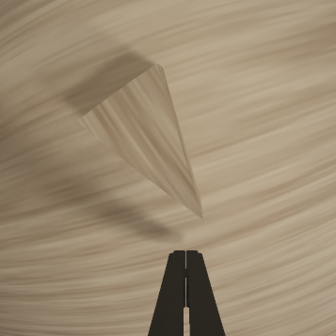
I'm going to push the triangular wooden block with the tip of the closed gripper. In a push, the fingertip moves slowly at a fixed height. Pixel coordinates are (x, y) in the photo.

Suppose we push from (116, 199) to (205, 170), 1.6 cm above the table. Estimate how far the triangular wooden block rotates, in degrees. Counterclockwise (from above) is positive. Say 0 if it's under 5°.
32
